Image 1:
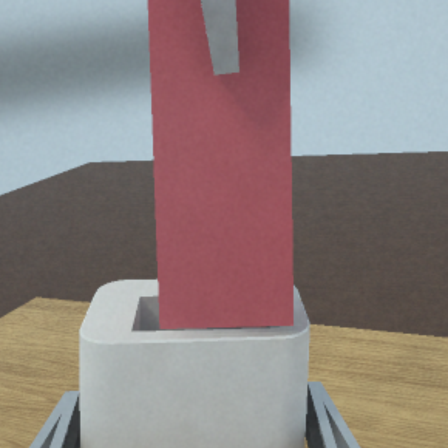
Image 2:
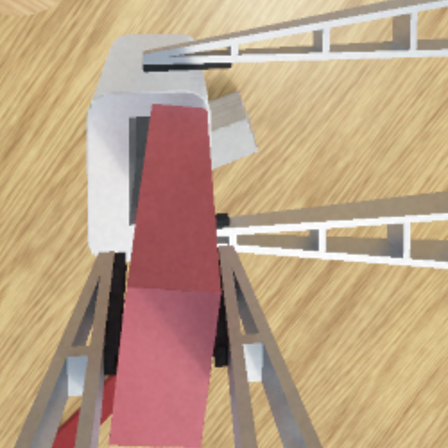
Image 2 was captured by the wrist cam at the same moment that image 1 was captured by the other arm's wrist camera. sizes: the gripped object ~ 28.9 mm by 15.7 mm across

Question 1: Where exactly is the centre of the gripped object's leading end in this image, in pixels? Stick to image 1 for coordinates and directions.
(229, 312)

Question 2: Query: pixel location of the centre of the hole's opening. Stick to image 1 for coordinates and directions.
(206, 311)

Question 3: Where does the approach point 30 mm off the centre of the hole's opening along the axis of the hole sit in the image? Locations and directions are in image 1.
(209, 184)

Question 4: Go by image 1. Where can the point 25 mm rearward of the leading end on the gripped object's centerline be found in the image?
(226, 205)

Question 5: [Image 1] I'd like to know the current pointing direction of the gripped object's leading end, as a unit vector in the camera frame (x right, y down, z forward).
[0.01, 0.99, 0.11]

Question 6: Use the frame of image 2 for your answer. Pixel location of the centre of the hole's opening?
(161, 170)

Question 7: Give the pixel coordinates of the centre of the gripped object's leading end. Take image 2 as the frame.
(174, 153)

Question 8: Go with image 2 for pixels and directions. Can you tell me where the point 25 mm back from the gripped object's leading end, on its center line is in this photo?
(172, 194)

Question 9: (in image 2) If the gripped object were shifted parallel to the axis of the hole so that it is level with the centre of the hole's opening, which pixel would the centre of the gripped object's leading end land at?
(174, 152)

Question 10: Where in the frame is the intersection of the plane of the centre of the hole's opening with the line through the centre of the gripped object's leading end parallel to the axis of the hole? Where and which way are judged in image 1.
(229, 317)

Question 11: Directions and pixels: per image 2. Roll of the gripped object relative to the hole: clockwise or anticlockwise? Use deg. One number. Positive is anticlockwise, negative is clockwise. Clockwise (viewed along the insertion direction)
-6.3

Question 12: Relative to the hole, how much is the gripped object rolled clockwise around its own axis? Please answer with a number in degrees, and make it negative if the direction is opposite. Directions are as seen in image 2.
6.3

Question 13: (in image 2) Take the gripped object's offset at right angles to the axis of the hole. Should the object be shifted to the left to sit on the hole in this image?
Yes

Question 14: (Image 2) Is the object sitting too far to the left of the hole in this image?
No

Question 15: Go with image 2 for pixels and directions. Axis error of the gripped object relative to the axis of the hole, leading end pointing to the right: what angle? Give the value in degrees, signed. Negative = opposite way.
1.5

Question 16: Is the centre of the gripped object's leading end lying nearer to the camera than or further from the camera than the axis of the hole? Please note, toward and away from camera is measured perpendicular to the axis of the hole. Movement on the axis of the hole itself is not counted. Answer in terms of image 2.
Nearer

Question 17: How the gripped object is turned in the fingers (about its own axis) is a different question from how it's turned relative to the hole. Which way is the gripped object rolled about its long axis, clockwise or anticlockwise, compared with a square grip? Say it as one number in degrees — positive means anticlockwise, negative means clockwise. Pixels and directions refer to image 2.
-6.2

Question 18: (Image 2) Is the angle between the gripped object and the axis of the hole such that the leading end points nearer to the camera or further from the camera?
Nearer

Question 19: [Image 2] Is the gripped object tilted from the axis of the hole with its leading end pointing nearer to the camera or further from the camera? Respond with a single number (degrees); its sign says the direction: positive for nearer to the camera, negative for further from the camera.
2.7

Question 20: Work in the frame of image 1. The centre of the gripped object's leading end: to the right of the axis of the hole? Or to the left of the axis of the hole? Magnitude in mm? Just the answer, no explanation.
5 mm right

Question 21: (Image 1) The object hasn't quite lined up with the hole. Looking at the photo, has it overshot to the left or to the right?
It has overshot to the right.
